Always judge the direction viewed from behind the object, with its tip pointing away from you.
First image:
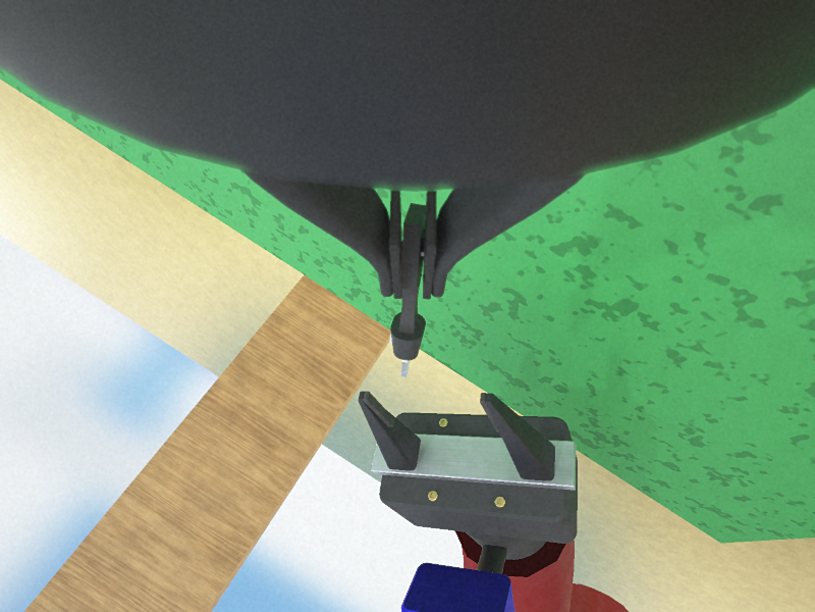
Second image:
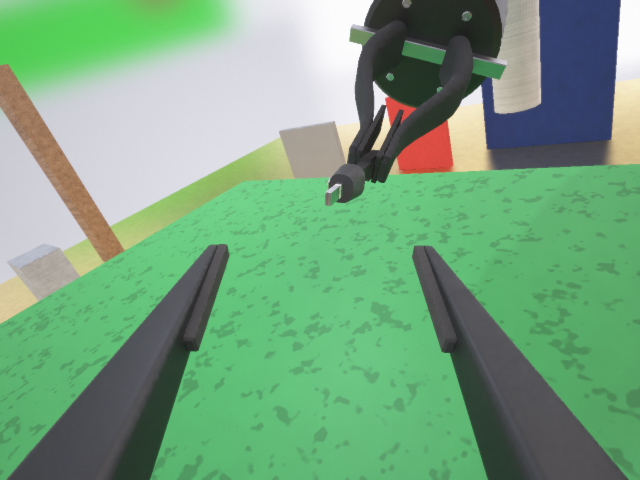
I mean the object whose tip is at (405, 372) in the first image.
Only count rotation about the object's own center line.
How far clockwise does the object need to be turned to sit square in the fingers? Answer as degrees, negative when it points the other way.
-11
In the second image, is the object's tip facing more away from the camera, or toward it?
toward
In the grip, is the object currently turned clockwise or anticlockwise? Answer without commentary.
clockwise
